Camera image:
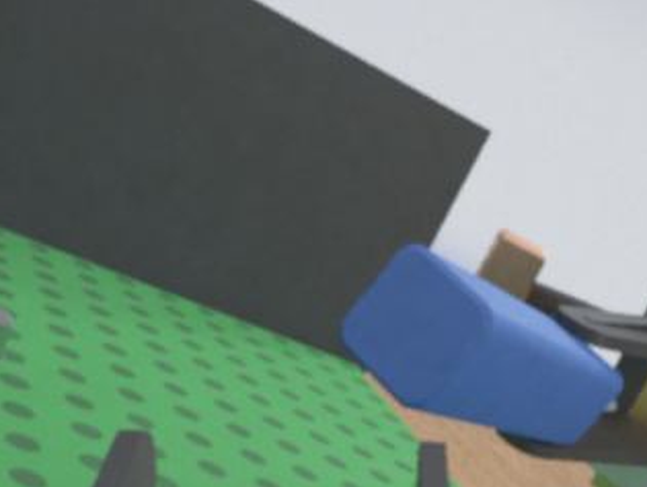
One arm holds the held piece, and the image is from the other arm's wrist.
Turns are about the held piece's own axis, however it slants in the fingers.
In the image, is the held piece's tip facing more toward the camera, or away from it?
toward
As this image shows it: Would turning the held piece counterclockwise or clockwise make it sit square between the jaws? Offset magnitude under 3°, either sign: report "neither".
counterclockwise
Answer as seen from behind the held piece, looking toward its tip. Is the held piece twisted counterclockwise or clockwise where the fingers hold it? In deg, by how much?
counterclockwise, 10°
